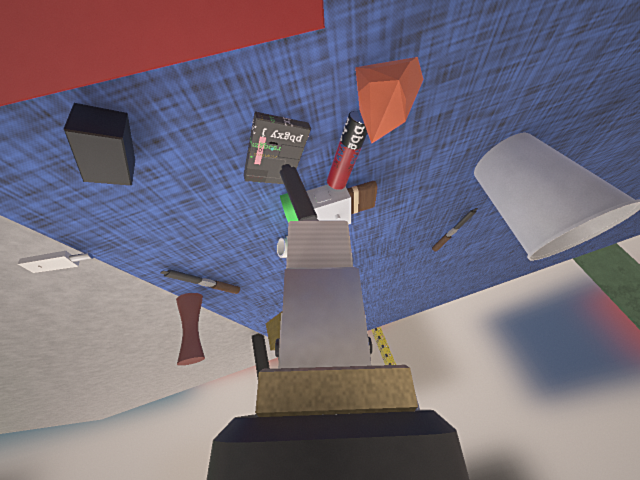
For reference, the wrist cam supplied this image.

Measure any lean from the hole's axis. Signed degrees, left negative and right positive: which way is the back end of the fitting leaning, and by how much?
+3°

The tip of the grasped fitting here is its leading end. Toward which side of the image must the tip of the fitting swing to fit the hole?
Right

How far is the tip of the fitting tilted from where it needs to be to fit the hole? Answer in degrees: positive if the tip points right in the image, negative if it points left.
-3°

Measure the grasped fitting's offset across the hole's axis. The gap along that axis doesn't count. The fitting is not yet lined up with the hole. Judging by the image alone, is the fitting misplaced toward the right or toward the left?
Toward the right

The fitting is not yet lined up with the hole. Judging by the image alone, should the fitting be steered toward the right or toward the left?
Toward the left

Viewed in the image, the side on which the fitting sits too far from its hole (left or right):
Right
